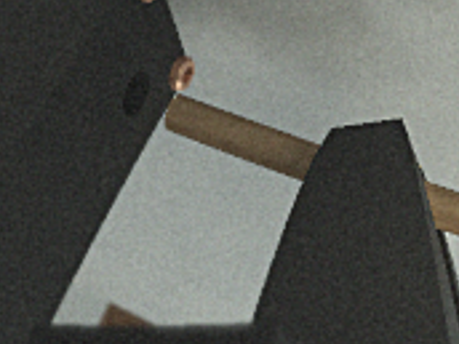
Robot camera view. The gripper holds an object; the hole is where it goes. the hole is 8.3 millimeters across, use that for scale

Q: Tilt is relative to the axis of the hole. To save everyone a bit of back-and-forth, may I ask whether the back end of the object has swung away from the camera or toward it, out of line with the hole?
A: Away
